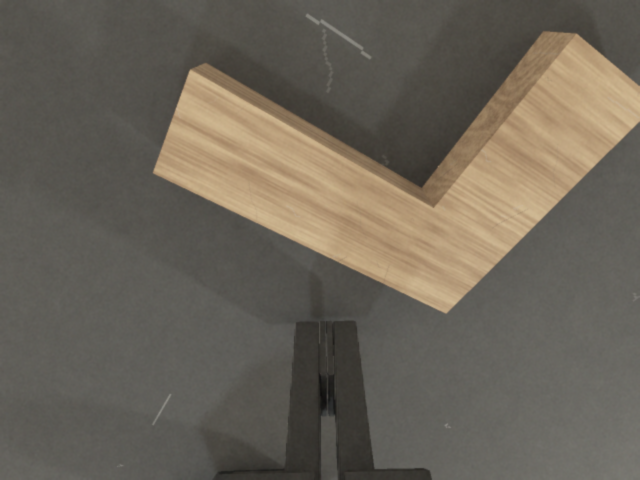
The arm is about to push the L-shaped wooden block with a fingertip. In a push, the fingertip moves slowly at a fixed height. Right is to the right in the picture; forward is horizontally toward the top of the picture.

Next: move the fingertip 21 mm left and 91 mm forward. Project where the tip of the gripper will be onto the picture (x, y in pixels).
(234, 51)

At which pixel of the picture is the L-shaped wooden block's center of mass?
(398, 187)

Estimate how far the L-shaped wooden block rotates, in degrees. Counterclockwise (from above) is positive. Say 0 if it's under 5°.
-36
